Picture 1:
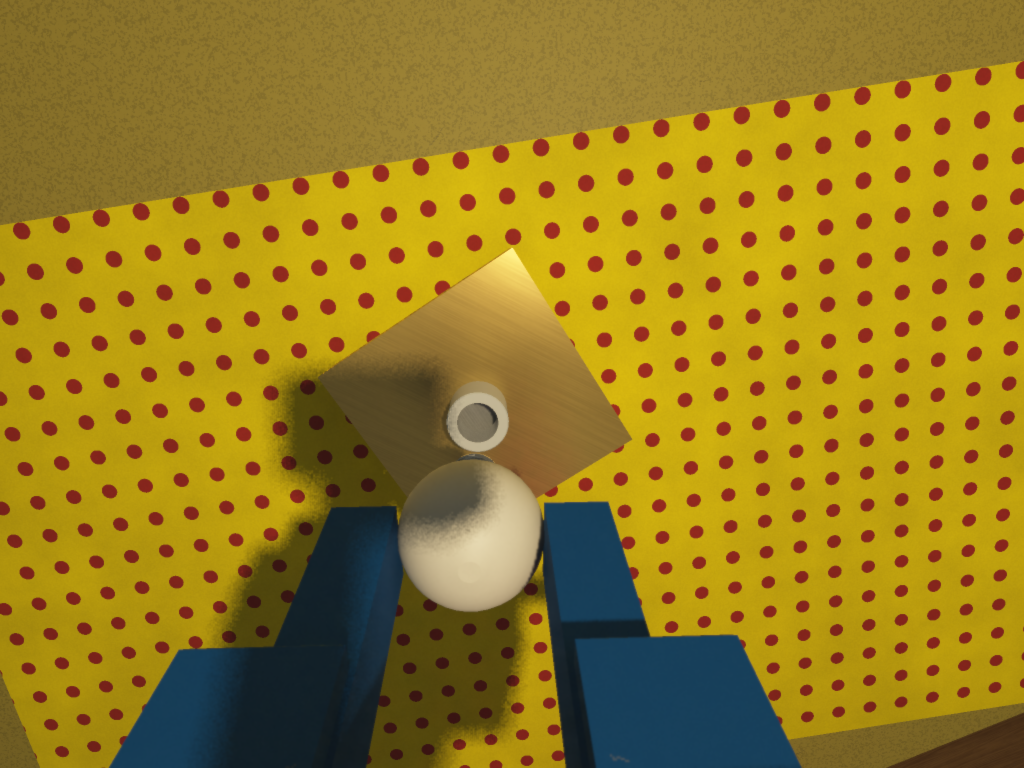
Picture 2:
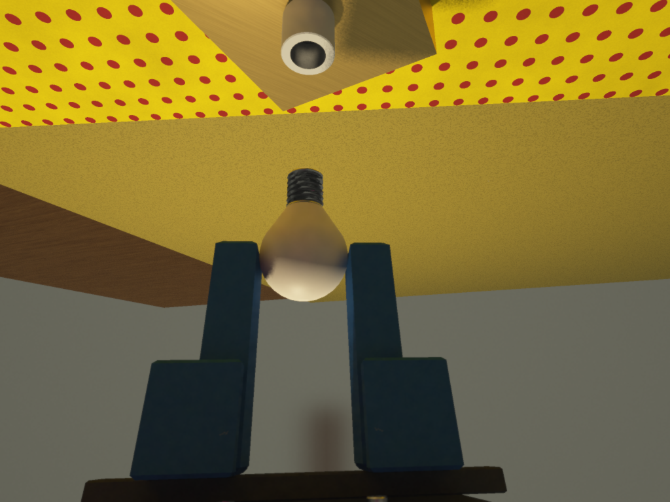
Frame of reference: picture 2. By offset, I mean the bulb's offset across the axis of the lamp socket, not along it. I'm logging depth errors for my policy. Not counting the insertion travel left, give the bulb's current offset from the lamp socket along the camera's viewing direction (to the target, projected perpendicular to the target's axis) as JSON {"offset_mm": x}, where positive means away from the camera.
{"offset_mm": 2}
